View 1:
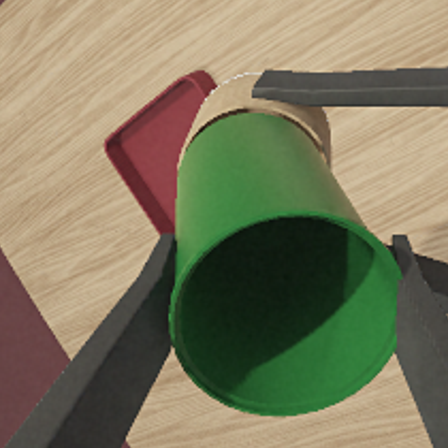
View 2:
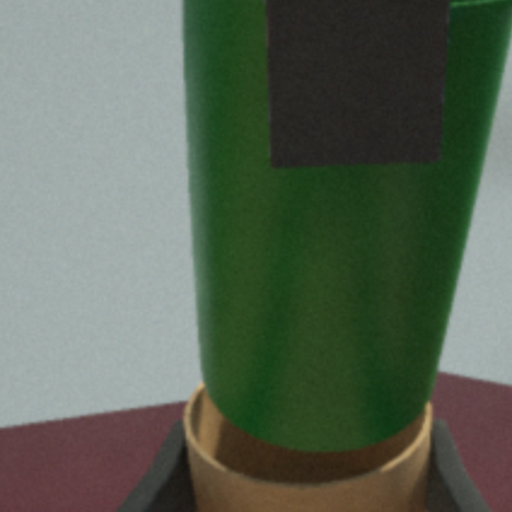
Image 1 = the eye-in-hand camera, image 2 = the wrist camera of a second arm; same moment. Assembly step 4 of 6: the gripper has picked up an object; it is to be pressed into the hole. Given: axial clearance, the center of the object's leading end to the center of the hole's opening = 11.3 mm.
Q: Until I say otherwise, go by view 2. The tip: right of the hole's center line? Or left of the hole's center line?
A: right

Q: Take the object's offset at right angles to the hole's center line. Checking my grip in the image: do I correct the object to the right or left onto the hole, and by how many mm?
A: Left, 3 mm

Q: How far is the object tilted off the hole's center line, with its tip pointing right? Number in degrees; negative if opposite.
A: -4.2

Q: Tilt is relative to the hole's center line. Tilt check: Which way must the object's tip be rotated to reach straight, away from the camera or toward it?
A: The tip must be rotated 10.6° toward the camera.

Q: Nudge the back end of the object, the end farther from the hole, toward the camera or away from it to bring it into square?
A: Away from it
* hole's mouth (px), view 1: (254, 177)
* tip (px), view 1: (251, 184)
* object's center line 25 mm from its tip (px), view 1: (259, 213)
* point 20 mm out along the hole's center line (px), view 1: (249, 202)
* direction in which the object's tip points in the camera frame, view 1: [-0.23, -0.38, 0.90]
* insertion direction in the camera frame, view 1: [-0.04, -0.44, 0.90]
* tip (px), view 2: (318, 364)
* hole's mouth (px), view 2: (307, 408)
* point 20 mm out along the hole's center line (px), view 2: (304, 330)
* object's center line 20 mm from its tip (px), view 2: (324, 290)
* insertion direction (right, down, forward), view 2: [-0.02, 0.83, 0.55]
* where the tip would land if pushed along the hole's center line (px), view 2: (319, 407)
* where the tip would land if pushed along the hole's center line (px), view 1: (254, 170)

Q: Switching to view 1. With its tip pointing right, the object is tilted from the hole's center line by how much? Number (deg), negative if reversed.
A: -9.8
